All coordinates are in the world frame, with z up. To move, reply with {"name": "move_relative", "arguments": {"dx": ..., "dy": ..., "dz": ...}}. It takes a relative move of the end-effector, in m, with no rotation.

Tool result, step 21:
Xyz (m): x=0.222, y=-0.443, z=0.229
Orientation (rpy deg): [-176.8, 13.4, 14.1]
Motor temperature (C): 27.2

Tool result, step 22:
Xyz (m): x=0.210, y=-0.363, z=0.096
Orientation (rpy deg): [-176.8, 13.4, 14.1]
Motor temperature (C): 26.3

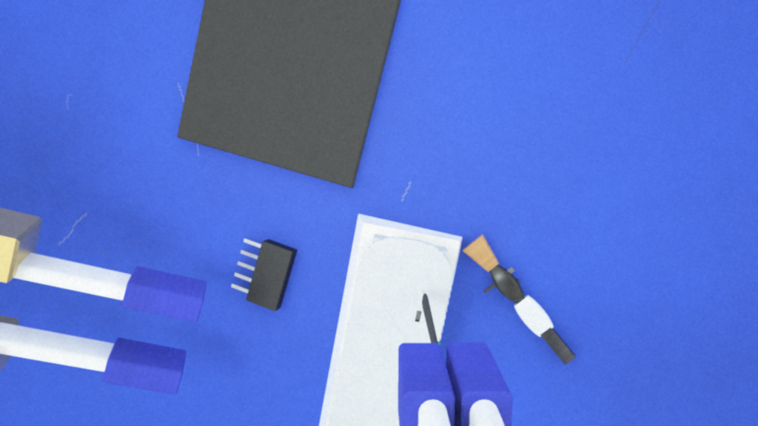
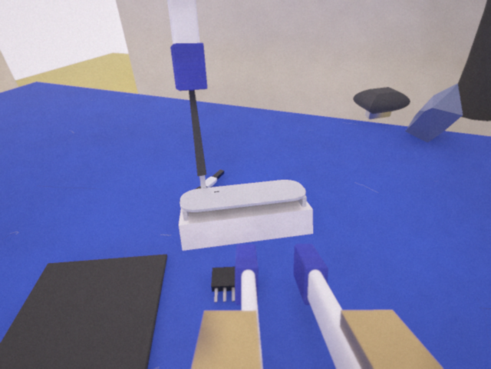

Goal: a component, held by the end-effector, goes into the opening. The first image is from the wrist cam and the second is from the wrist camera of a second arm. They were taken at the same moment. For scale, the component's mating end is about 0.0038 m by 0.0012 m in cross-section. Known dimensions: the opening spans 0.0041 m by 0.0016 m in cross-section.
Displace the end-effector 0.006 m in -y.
{"name": "move_relative", "arguments": {"dx": 0.000, "dy": -0.006, "dz": 0.000}}

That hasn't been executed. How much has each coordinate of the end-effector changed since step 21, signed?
x=-0.012, y=0.080, z=-0.133

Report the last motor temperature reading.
26.3 C
